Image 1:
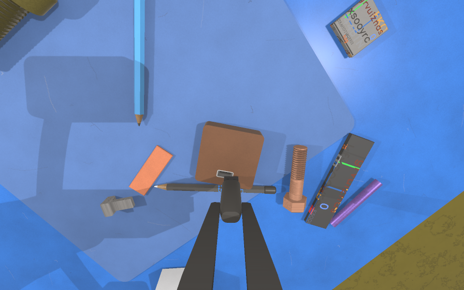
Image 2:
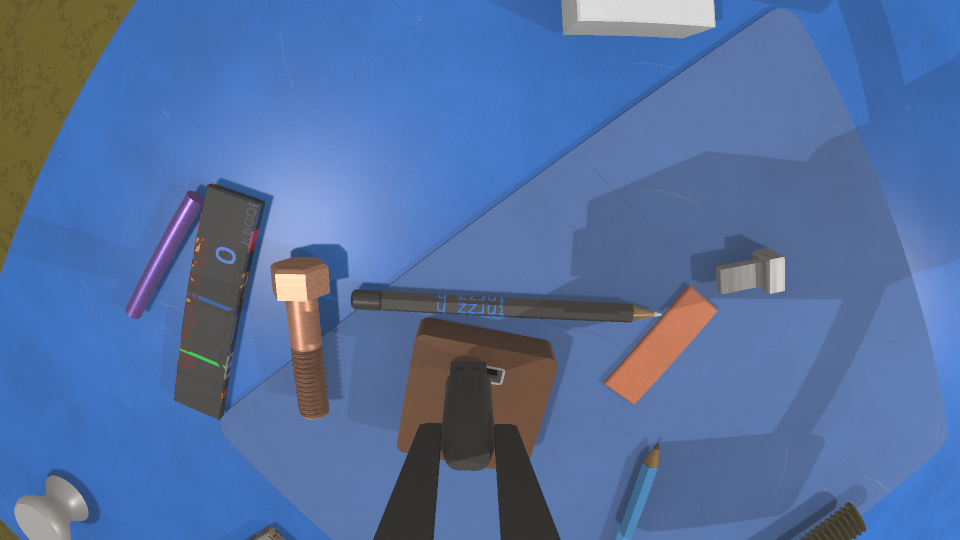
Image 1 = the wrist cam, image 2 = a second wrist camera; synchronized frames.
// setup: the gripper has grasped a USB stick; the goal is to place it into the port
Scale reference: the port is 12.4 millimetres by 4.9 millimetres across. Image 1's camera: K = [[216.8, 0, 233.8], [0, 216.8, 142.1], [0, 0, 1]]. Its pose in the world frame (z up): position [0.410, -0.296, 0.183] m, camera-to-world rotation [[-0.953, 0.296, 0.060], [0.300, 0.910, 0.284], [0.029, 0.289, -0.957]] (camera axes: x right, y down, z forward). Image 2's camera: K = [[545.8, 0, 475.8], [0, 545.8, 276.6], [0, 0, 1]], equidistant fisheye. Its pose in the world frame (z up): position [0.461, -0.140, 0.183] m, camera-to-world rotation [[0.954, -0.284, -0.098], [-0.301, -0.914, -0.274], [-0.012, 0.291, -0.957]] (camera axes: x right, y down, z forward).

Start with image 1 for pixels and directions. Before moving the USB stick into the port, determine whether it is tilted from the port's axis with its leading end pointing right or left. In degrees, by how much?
1° right

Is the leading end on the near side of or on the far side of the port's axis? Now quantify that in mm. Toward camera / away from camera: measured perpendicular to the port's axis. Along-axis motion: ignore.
3.2 mm to the far side

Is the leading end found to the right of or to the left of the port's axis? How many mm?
5.2 mm right

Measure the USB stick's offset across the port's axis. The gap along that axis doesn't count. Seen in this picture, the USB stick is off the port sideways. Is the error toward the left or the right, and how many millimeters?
Toward the right, 5.2 mm

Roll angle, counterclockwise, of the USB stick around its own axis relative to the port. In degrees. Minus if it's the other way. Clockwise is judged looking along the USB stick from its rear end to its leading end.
11

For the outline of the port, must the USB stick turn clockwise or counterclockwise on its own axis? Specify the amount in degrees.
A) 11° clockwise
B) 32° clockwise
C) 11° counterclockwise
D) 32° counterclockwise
A
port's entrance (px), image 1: (225, 174)
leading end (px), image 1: (231, 178)
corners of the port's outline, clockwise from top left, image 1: (218, 170), (232, 173), (231, 178), (217, 175)
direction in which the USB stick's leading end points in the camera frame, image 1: [-0.01, -0.29, 0.96]
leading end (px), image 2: (468, 367)
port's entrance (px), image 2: (483, 373)
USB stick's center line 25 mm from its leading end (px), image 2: (468, 404)
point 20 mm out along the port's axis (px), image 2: (483, 403)
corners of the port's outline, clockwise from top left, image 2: (467, 364), (503, 370), (500, 383), (464, 376)
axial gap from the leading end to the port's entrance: 1.3 mm
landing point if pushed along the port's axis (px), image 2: (468, 365)
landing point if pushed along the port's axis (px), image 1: (231, 177)

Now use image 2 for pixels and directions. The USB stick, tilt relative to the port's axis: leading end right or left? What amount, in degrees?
1° left

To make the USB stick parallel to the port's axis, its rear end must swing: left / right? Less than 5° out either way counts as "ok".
ok
